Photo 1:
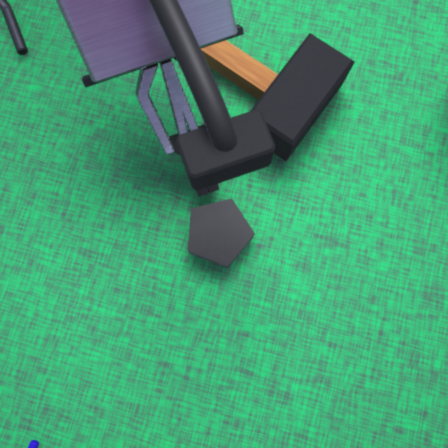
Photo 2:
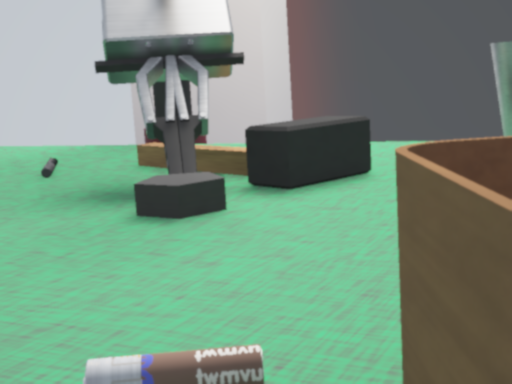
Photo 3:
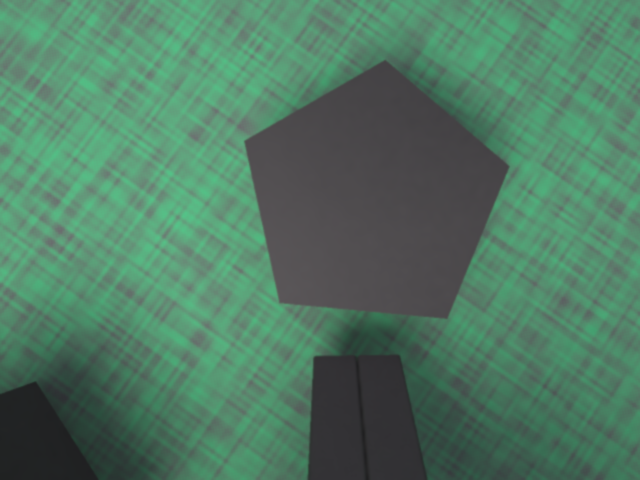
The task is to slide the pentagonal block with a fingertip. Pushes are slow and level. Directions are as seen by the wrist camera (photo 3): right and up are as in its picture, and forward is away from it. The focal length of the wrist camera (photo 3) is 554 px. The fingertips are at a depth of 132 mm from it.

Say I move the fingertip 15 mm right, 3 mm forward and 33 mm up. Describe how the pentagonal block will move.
It slides, and turns counterclockwise by about 15° (seen from above).
